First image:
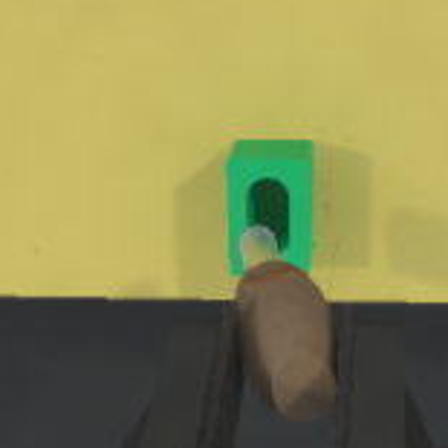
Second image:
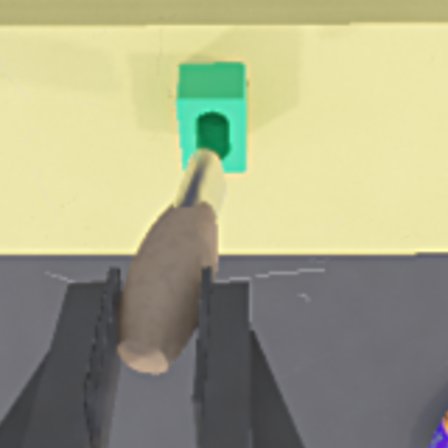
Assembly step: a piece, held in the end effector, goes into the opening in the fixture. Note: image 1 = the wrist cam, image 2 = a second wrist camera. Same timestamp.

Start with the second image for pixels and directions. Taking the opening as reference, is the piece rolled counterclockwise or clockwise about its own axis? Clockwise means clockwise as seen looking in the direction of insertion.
Counterclockwise

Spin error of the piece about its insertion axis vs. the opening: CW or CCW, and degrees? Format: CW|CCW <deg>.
CCW 10.6

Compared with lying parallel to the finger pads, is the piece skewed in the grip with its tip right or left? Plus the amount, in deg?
13.2° right

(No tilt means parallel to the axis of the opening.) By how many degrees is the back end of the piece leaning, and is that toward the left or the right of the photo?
12.8°, toward the left.

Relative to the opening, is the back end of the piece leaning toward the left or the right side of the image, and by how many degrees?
Toward the left side, 12.8 degrees

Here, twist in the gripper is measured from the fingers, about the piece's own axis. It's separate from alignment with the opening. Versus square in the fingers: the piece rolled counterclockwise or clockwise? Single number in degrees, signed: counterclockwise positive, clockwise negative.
10.7

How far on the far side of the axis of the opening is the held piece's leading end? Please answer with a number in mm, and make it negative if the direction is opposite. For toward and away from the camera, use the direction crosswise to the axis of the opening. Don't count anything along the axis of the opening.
-2

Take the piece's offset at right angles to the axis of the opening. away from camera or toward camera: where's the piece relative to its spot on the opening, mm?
toward camera, 2 mm

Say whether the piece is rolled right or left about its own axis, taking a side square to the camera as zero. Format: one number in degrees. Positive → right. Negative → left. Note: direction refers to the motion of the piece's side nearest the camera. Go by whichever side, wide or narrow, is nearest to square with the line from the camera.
-27.0

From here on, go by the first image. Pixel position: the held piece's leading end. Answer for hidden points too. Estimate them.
[261, 261]

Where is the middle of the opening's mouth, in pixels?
[268, 218]

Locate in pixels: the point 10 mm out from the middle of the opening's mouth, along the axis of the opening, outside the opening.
[260, 249]

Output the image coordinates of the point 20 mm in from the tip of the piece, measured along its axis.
[286, 335]

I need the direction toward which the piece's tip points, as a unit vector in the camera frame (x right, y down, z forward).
[-0.23, -0.39, 0.89]

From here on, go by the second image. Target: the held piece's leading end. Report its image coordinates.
[209, 172]

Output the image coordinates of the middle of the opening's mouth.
[212, 137]

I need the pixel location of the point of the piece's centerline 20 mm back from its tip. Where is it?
[170, 282]

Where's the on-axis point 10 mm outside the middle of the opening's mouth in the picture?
[210, 187]

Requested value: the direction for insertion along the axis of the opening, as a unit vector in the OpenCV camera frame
[0.01, -0.77, 0.63]

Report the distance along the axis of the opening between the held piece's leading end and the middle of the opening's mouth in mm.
9 mm

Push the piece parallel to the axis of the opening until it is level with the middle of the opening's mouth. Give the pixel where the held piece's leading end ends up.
[212, 128]

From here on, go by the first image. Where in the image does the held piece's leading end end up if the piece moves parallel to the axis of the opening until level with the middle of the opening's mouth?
[268, 233]
